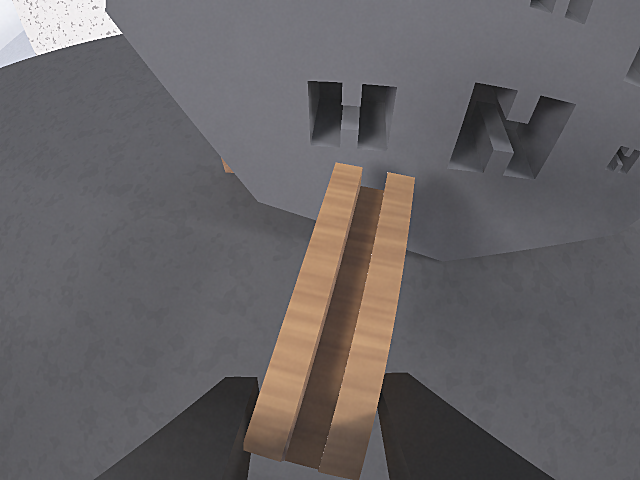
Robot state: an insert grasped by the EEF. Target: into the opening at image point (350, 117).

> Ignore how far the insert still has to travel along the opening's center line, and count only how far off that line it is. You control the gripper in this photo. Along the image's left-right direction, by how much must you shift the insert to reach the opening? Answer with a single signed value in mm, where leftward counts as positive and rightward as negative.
+6.6 mm
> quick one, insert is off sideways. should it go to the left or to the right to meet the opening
to the left
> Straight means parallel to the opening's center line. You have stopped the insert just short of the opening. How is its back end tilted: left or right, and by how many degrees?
Left, 8°
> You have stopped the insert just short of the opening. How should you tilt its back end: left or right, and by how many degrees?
Right, 8°
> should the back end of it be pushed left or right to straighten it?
right
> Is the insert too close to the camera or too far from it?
Too far
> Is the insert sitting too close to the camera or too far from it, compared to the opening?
Too far
